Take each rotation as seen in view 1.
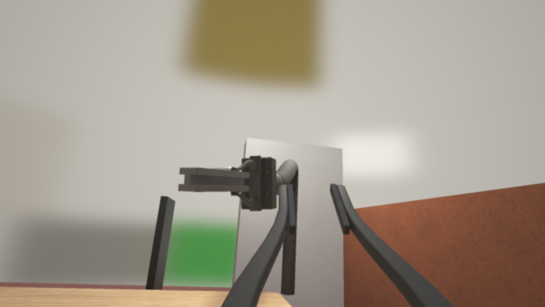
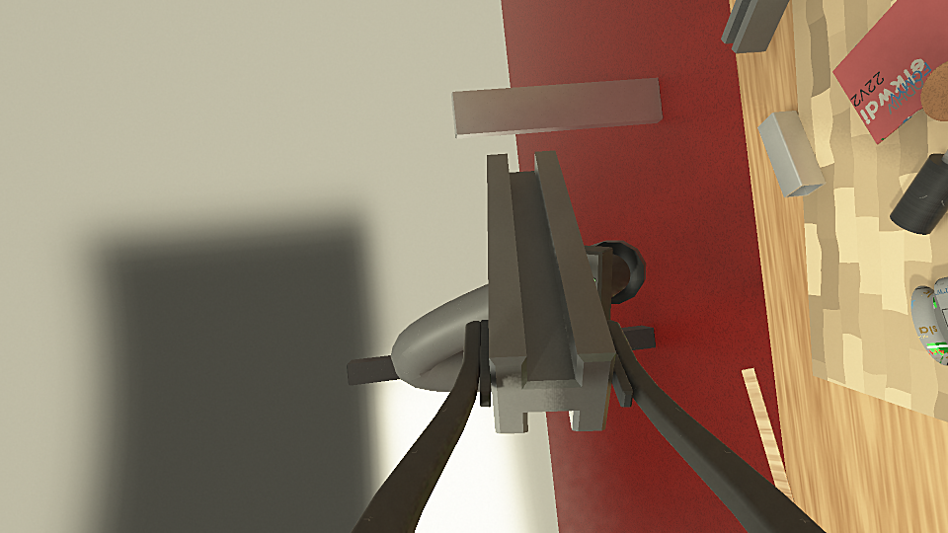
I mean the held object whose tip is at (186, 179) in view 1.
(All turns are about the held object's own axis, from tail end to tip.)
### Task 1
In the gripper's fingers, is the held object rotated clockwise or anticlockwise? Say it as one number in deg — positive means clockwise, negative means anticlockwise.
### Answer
3

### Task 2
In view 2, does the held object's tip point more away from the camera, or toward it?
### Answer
away
